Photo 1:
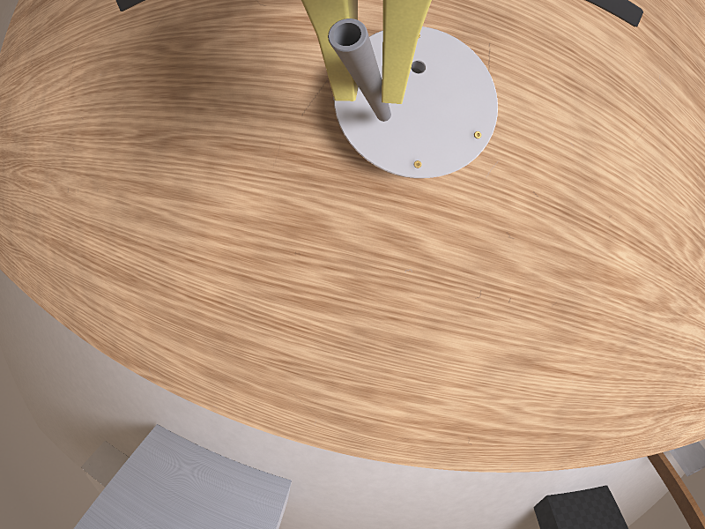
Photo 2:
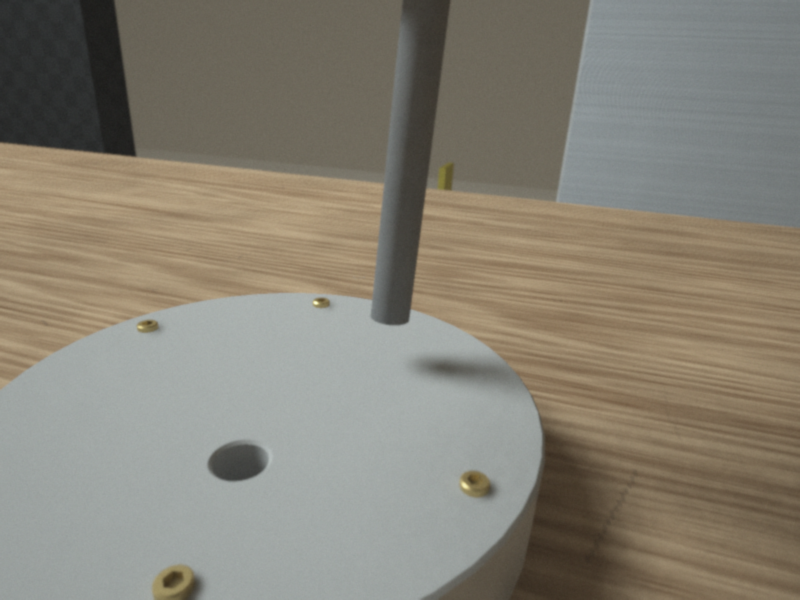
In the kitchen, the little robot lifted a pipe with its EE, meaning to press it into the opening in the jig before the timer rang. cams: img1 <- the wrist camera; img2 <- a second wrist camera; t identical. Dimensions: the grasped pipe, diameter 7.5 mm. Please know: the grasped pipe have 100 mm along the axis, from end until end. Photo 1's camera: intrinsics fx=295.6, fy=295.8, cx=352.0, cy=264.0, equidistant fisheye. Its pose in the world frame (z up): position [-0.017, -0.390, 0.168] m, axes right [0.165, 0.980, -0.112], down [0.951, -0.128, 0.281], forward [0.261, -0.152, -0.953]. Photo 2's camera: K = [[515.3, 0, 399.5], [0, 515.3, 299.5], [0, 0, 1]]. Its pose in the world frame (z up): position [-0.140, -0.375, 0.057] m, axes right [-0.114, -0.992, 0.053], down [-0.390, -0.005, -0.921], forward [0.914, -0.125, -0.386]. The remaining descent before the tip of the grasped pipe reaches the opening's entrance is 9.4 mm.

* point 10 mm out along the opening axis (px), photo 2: (235, 400)
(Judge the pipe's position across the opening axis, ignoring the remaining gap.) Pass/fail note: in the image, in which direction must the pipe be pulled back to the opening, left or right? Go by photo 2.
Left
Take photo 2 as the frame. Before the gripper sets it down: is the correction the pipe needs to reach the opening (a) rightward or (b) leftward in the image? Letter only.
b
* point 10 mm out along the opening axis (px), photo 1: (419, 60)
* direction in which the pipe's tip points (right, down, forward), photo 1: [0.17, -0.33, 0.93]
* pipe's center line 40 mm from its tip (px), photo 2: (415, 94)
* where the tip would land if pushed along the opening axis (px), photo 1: (383, 118)
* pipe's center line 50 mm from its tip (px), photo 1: (374, 91)
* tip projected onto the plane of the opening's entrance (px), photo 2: (387, 361)
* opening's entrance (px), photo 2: (240, 459)
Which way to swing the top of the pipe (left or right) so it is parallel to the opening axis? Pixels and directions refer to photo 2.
left
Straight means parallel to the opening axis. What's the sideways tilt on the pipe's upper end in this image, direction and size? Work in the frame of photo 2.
Right, 4°
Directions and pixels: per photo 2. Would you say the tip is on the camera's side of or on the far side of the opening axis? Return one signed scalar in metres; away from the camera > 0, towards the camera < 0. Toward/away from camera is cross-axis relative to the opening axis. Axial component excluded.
+0.0273
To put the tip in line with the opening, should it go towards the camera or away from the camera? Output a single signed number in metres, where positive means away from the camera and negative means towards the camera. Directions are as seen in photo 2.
-0.0273
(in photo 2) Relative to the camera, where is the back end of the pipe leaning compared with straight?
Away from the camera
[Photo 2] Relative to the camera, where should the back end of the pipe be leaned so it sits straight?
Toward the camera
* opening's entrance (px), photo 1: (417, 66)
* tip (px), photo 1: (383, 114)
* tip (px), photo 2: (390, 317)
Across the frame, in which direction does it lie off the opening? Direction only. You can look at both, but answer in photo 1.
left
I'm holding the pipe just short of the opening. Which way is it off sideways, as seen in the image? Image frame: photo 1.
Left.
